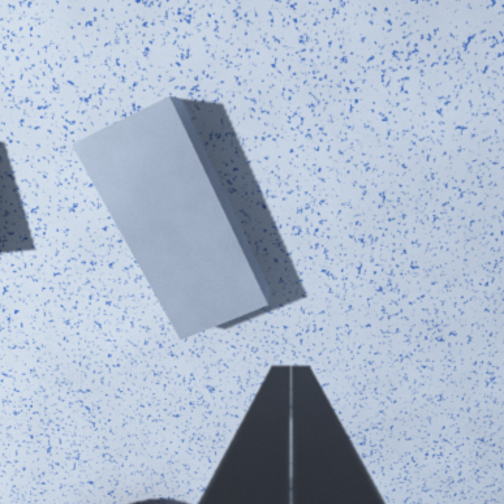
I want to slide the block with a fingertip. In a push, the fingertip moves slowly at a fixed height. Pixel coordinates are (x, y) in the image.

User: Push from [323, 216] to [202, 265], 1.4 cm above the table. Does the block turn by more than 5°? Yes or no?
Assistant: Yes
